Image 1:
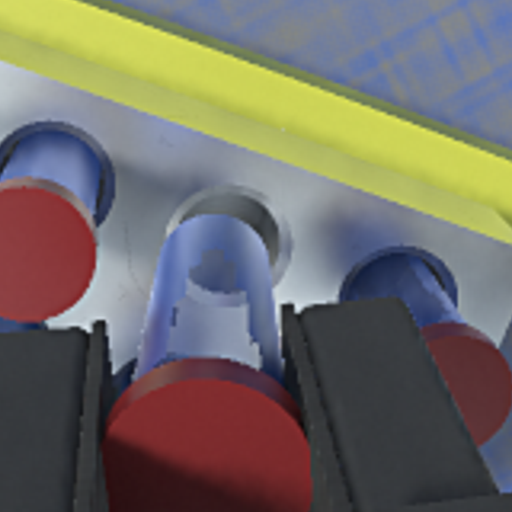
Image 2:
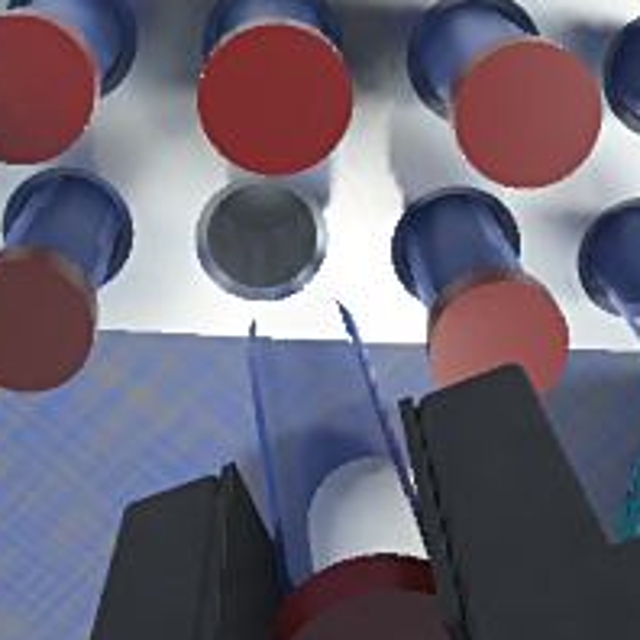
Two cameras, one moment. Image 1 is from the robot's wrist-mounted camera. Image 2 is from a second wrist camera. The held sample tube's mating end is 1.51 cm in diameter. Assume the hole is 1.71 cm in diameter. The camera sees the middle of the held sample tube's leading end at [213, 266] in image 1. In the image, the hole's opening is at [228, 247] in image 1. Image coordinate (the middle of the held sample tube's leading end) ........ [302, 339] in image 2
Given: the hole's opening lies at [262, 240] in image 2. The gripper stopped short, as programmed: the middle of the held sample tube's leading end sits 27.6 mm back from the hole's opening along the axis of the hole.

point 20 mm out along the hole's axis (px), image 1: [236, 287]
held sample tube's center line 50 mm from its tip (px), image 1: [208, 404]
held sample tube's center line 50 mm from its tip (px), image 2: [355, 560]
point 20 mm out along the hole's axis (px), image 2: [262, 288]
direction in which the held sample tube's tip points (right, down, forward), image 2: [-0.11, -0.38, 0.92]
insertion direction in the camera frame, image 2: [-0.04, -0.36, 0.93]
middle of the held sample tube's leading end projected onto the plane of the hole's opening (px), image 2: [296, 266]
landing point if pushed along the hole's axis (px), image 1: [205, 212]

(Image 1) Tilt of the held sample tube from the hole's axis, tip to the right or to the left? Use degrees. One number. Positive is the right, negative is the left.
3

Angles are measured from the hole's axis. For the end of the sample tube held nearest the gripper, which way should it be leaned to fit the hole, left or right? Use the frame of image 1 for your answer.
right

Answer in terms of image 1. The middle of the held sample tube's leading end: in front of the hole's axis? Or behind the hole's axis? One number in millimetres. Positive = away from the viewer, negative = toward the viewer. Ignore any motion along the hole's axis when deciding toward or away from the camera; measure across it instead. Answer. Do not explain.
-6

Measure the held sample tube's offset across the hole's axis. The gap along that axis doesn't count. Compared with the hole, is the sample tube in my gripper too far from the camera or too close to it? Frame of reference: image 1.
It's too close to the camera.

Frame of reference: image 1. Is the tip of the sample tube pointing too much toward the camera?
No

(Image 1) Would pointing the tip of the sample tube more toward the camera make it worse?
No

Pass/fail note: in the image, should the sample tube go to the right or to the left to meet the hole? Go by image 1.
To the right

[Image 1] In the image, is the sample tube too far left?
Yes
